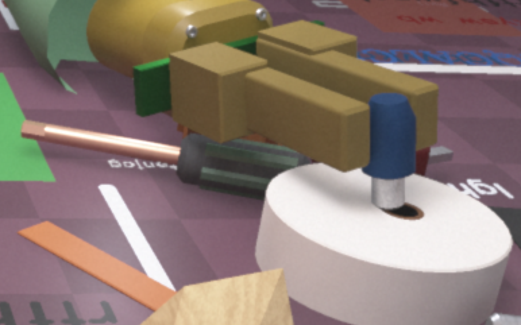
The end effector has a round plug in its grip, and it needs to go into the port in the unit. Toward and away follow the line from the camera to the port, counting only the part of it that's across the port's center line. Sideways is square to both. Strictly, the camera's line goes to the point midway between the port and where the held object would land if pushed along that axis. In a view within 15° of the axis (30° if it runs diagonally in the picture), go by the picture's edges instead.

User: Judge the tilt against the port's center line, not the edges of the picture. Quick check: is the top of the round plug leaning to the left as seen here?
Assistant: Yes.

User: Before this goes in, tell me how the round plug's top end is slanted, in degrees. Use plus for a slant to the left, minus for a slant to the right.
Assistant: +11°

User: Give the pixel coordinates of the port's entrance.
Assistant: (401, 210)

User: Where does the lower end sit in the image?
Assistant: (387, 205)

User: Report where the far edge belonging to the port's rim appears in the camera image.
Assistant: (403, 204)

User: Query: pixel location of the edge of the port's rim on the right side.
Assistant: (418, 214)

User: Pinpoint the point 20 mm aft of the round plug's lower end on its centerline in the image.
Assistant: (388, 153)

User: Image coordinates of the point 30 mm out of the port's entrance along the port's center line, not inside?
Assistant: (420, 131)

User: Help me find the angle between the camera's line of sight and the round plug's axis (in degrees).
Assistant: 65

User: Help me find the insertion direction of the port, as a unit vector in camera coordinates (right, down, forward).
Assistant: [-0.08, 0.92, 0.39]

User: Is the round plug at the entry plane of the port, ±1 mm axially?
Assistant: yes

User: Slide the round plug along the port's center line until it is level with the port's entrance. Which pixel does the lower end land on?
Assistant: (387, 208)

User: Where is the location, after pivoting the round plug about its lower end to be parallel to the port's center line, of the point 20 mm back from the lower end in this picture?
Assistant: (400, 154)
